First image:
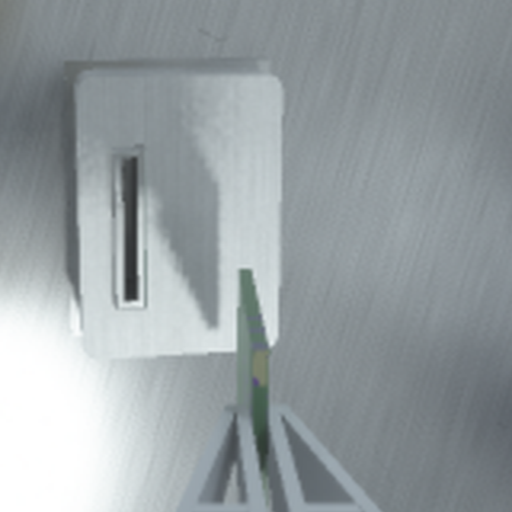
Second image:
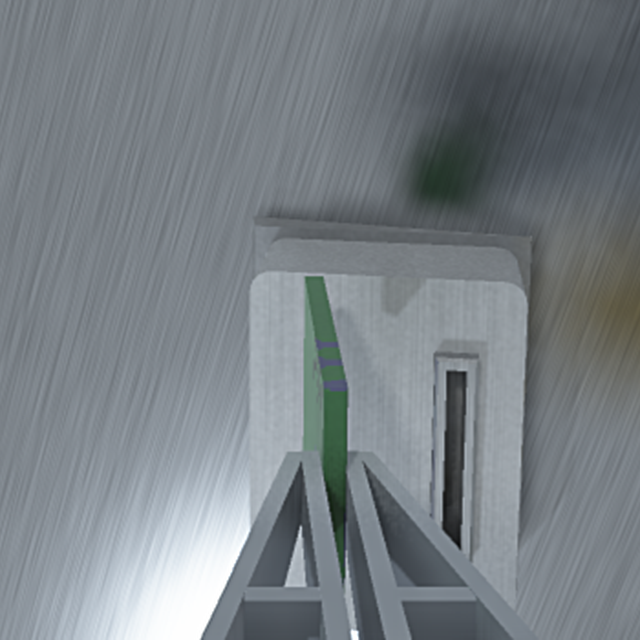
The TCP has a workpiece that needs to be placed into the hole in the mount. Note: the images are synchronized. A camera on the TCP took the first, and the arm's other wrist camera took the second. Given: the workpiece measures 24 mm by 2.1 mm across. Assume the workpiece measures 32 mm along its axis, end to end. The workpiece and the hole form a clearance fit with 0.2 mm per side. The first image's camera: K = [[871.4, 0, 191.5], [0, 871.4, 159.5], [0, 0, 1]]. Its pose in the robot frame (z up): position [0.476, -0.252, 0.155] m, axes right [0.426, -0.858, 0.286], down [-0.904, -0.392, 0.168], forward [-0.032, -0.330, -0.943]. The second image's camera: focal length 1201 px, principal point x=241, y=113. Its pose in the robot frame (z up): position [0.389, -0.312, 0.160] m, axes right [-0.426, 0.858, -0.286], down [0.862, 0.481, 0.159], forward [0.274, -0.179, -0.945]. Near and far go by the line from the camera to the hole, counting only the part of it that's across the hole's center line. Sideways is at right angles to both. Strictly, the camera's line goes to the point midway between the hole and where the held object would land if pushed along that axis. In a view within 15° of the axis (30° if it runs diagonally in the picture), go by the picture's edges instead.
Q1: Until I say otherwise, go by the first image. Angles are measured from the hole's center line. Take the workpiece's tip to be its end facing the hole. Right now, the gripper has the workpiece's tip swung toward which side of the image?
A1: Right

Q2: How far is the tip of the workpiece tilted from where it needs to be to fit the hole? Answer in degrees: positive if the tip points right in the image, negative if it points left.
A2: +8°

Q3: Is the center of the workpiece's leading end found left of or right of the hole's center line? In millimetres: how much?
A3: right, 9 mm

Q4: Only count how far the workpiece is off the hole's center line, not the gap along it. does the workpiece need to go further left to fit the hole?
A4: yes

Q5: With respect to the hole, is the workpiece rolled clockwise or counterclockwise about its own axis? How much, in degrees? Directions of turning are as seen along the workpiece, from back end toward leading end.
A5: 0°

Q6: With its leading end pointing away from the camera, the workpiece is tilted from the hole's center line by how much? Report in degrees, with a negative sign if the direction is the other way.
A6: 4

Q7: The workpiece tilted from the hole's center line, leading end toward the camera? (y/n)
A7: no

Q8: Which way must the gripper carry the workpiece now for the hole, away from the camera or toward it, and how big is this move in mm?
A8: Toward the camera, 21 mm.

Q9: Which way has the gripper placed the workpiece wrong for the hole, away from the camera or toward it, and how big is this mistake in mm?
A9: Away from the camera, 21 mm.

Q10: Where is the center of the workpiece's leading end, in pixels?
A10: x=243, y=343

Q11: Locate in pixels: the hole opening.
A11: x=130, y=230

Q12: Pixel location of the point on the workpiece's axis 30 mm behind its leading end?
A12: x=258, y=435

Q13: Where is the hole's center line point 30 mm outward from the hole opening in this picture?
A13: x=149, y=288

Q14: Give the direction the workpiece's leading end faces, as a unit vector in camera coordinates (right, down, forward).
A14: [0.00, -0.17, 0.99]

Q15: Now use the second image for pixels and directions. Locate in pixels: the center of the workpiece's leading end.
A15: x=312, y=376

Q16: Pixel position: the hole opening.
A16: x=453, y=464

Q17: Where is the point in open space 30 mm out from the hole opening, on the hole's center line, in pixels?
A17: x=459, y=599

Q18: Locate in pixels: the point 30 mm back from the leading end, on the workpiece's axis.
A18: x=332, y=507

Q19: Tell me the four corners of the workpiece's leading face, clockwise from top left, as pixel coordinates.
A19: x=304, y=275, x=323, y=275, x=320, y=475, x=302, y=475

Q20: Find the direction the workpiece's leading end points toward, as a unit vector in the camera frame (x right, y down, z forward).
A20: [0.00, -0.17, 0.99]

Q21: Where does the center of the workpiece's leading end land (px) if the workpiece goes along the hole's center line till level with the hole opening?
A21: x=322, y=337

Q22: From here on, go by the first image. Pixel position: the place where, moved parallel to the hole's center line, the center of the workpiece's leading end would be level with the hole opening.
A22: x=228, y=314

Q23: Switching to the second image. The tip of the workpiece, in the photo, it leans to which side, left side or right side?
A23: left

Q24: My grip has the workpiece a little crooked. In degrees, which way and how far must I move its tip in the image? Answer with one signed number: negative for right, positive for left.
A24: -9°
